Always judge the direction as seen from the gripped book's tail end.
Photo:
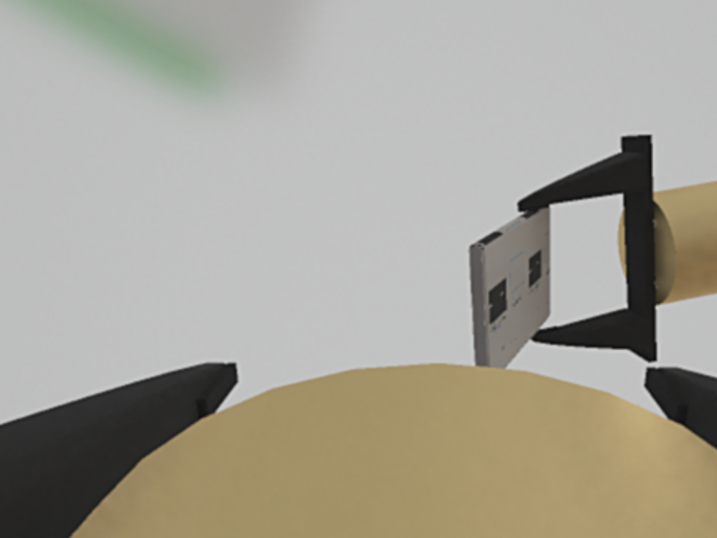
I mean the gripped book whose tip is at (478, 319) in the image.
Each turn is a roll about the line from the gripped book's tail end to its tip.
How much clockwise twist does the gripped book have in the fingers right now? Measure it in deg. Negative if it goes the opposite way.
-4
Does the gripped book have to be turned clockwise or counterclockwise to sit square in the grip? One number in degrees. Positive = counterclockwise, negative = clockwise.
-4
